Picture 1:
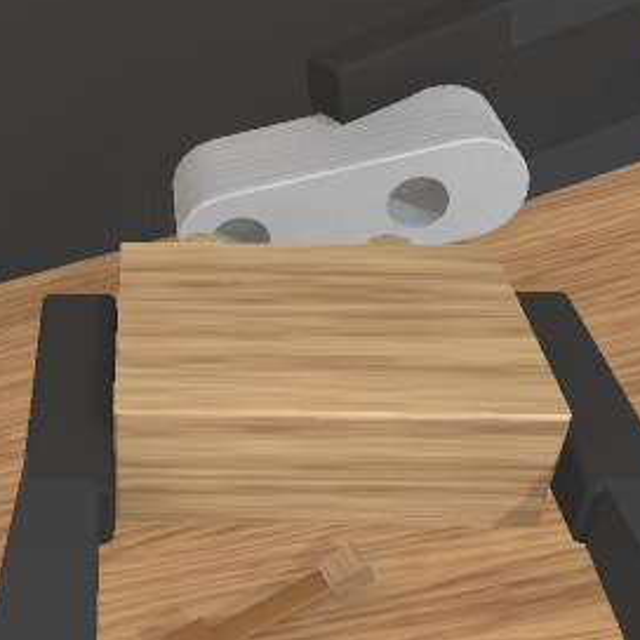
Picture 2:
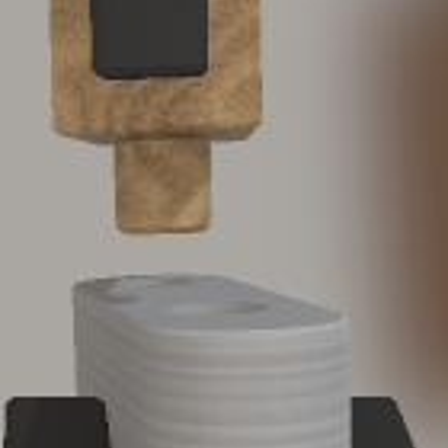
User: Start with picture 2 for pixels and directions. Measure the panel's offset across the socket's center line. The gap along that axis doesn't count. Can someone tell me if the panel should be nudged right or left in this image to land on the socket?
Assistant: It should be nudged right.
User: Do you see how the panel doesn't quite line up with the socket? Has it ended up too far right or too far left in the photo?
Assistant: It's ended up too far left.
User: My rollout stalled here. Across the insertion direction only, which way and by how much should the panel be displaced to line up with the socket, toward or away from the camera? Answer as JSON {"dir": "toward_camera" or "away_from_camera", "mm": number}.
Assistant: {"dir": "toward_camera", "mm": 5.7}
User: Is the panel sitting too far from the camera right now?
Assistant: Yes
